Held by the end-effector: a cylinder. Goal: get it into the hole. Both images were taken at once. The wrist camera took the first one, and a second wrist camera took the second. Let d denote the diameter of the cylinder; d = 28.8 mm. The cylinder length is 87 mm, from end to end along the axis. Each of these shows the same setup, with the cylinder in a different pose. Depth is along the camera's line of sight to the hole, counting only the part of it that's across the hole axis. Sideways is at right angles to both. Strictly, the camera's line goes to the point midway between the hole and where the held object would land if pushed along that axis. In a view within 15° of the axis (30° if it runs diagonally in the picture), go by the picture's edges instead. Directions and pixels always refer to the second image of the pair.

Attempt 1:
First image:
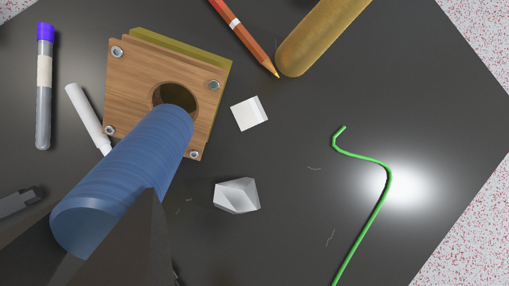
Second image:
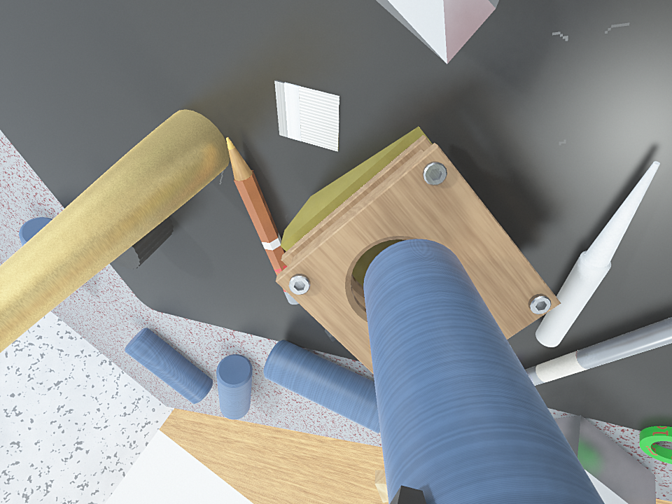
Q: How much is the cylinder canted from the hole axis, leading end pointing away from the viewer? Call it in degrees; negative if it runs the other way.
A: -1
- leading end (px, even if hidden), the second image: (412, 282)

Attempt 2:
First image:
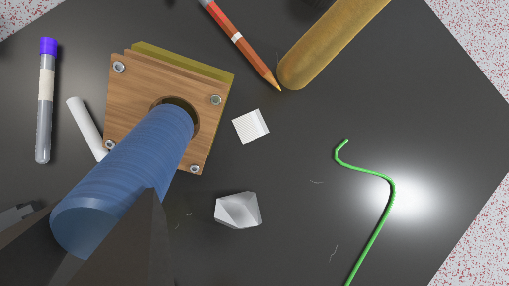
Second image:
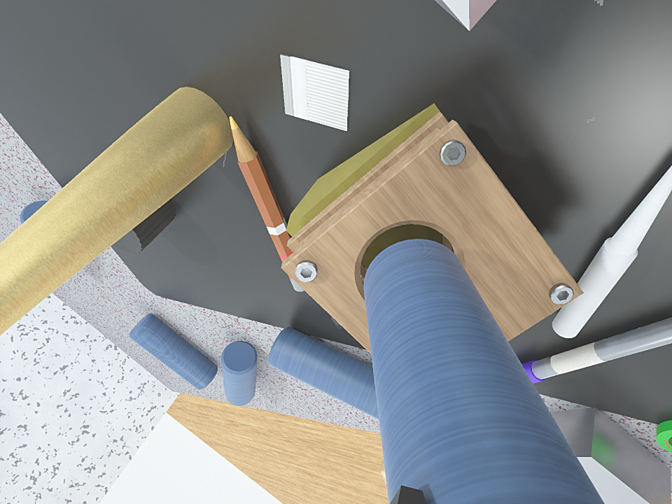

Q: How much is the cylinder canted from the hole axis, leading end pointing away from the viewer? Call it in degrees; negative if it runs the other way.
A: 0
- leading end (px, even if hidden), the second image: (412, 282)

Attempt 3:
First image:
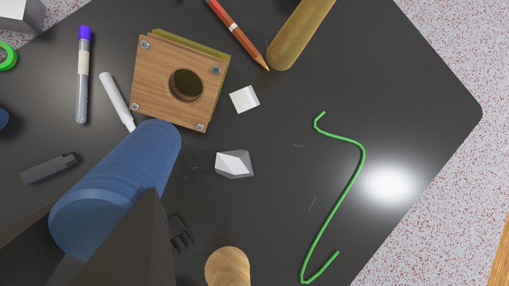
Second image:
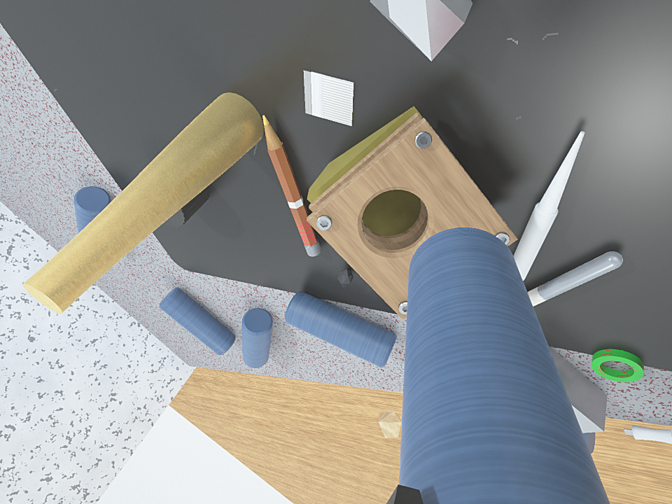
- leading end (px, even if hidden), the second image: (460, 270)
